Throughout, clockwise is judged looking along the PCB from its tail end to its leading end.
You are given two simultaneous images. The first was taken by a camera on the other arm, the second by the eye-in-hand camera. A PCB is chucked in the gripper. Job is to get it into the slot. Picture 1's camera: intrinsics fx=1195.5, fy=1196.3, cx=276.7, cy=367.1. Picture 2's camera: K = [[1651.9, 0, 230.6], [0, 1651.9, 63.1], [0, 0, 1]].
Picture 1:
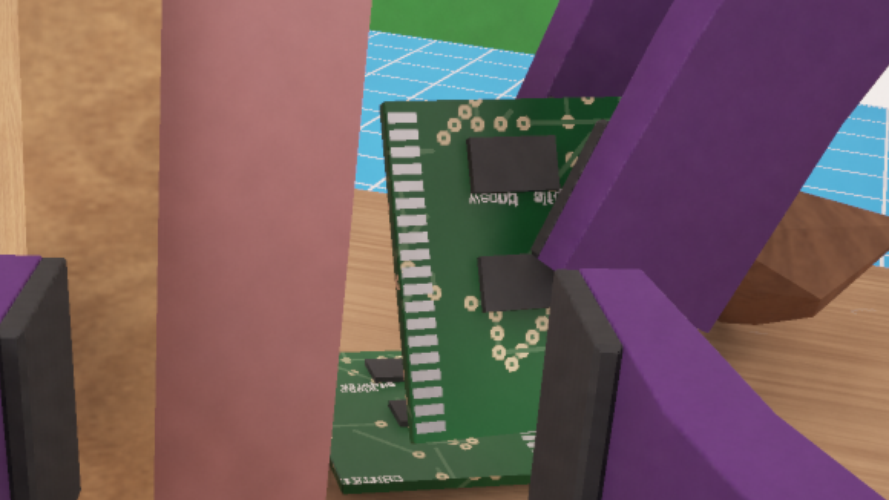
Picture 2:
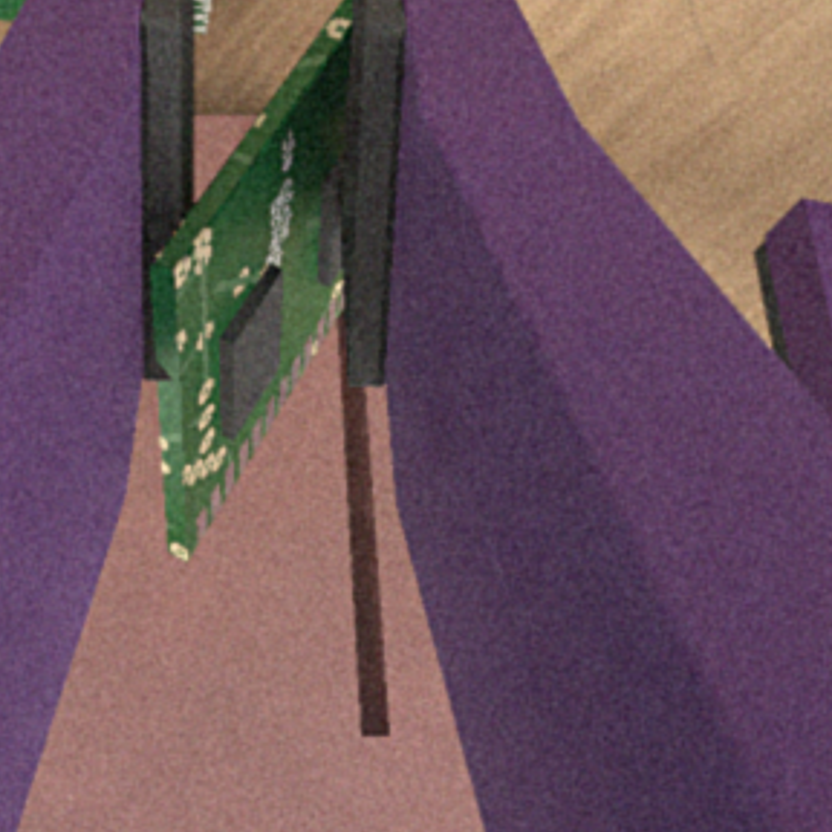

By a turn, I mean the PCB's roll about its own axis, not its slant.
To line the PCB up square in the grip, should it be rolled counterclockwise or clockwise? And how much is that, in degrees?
Counterclockwise, 27°
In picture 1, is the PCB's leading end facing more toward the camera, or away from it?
Toward
